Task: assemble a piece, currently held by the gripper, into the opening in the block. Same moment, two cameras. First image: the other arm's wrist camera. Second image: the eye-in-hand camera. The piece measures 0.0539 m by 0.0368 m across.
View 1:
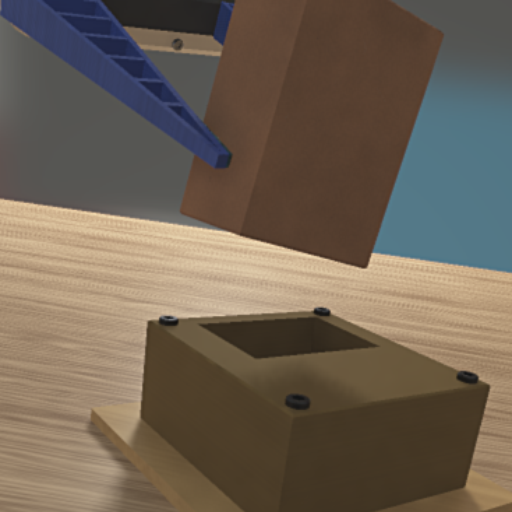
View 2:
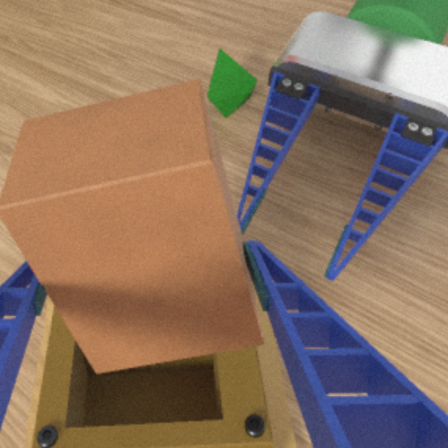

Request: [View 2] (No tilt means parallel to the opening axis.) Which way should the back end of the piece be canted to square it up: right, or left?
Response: It should be canted right.

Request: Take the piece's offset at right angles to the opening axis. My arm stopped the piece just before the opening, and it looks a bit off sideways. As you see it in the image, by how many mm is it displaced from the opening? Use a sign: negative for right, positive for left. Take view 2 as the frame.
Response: -14 mm

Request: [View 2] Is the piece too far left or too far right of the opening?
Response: right
